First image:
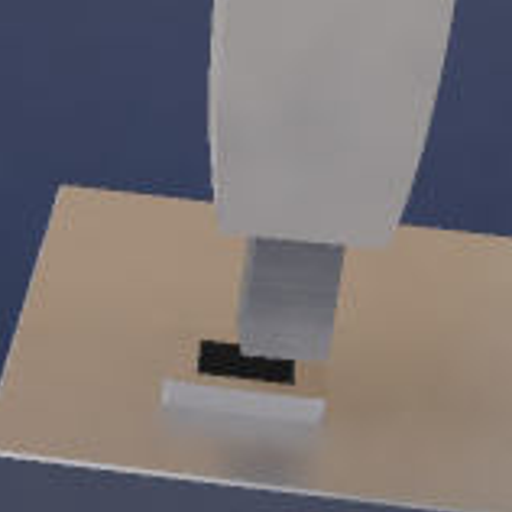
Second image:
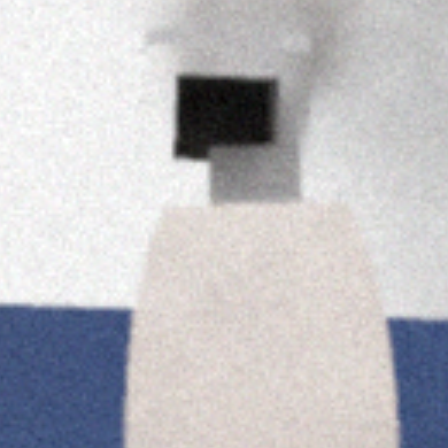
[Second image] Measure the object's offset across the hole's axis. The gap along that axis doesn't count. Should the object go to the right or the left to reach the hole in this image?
The left
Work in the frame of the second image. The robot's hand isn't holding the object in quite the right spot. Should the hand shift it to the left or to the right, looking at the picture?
It should shift it to the left.
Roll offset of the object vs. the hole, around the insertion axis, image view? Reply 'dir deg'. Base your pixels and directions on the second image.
ccw 4
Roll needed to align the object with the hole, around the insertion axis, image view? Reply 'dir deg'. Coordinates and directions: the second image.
cw 4
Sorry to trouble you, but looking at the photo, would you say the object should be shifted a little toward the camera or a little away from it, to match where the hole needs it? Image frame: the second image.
toward
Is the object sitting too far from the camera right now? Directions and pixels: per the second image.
Yes
